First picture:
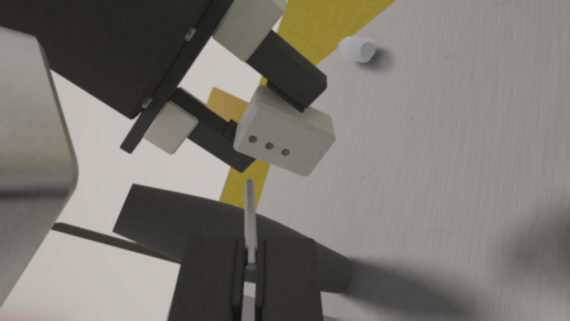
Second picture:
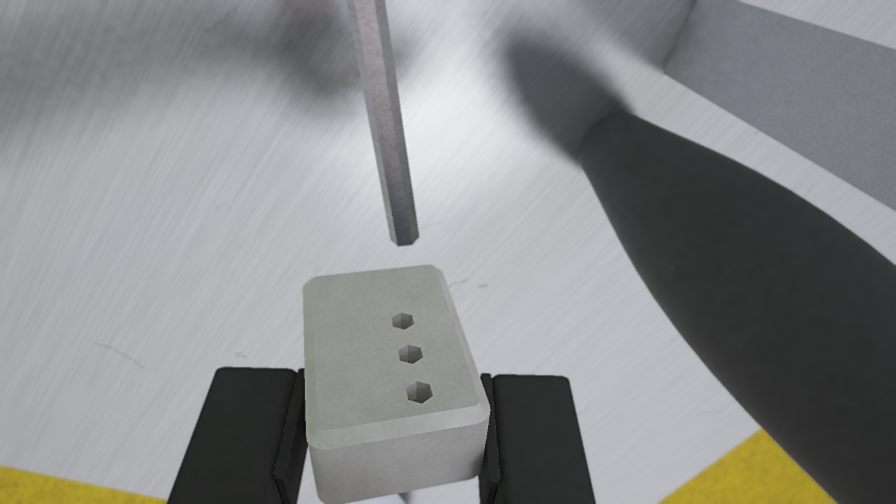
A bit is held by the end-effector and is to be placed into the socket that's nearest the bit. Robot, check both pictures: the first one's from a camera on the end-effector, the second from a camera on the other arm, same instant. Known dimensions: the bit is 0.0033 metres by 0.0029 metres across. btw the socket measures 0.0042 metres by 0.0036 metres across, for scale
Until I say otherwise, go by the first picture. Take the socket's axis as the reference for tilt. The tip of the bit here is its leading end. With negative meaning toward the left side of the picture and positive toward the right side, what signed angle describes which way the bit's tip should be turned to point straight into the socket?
+5°

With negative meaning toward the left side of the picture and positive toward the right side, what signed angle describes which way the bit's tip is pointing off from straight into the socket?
-5°

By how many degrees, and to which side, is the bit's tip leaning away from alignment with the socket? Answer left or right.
5 degrees, left

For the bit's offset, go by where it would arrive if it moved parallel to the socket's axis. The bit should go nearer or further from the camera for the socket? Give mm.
Further, 1.8 mm.

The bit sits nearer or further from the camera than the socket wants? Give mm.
Nearer, 1.8 mm.

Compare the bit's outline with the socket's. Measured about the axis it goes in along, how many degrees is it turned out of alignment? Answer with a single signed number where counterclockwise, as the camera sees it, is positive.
+21 degrees

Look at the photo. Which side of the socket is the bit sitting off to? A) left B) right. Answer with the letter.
B

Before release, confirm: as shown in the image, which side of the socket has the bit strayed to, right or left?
Right

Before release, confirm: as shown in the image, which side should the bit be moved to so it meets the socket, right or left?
Left

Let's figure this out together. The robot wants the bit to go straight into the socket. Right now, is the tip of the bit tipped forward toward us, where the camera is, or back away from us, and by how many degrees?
Back away from us, 6 degrees.

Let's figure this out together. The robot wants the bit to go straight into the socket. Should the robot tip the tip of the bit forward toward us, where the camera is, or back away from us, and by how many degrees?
Forward toward us, 6 degrees.

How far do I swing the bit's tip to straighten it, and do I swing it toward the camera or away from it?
6°, toward the camera
